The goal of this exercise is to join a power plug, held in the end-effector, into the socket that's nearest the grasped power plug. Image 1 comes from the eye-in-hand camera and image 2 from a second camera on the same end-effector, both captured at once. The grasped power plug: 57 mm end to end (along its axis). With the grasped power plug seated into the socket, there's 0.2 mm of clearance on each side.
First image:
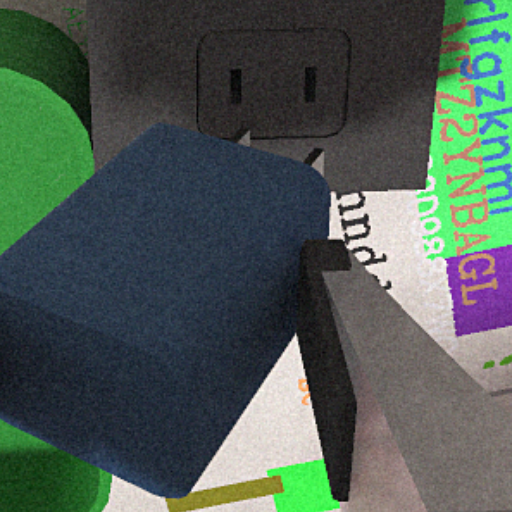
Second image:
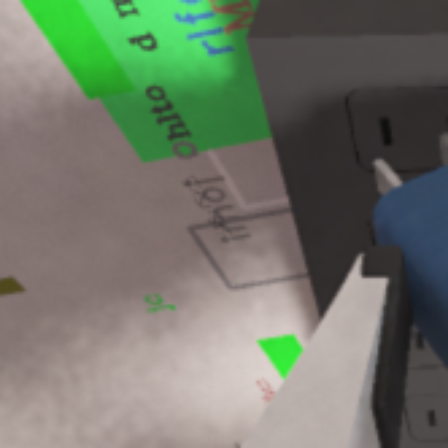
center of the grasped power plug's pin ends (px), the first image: (282, 153)
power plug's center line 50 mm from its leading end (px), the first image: (108, 350)
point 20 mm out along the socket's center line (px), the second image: (410, 203)
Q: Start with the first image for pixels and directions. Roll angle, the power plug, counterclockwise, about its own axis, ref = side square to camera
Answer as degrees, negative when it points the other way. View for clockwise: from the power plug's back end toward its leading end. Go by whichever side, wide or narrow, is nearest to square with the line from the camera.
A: 32
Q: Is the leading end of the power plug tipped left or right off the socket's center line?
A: right
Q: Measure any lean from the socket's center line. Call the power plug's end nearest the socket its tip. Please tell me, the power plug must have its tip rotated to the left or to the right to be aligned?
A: To the left.
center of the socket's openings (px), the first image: (273, 85)
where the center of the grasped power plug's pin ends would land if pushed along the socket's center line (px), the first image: (271, 111)
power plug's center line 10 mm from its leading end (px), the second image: (439, 190)
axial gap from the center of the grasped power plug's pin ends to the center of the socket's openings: 14.1 mm
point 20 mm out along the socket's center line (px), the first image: (290, 145)
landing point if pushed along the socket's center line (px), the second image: (417, 110)
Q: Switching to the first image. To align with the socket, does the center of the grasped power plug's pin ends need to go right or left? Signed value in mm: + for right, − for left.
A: 1.5
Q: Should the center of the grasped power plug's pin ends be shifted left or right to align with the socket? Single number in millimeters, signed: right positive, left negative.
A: 1.5
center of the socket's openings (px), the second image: (419, 130)
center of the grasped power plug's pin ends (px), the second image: (411, 159)
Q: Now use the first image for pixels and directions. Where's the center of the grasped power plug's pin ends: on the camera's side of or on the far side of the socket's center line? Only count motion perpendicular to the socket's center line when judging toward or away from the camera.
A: far side
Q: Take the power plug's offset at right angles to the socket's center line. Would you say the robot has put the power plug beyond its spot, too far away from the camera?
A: Yes
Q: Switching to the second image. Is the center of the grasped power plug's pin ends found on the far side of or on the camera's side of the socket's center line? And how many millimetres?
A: camera's side, 4.9 mm
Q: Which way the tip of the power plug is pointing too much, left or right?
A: It points too much to the left.
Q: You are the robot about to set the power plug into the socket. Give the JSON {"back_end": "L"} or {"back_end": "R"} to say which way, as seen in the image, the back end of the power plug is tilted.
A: {"back_end": "R"}
